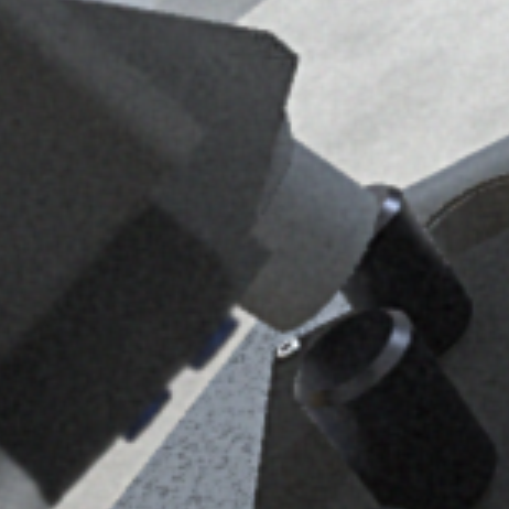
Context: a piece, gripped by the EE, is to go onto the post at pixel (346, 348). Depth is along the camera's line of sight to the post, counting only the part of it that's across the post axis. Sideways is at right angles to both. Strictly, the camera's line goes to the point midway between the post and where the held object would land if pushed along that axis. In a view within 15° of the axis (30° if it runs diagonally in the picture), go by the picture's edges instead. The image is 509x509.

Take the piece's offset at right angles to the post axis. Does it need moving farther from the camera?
No.
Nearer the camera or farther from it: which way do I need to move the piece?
Nearer the camera.
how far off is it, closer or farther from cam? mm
farther, 16.2 mm
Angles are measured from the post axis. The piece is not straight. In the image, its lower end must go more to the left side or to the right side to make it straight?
left
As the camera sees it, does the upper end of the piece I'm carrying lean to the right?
No
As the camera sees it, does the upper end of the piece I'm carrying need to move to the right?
Yes
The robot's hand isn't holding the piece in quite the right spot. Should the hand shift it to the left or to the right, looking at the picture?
It should shift it to the left.
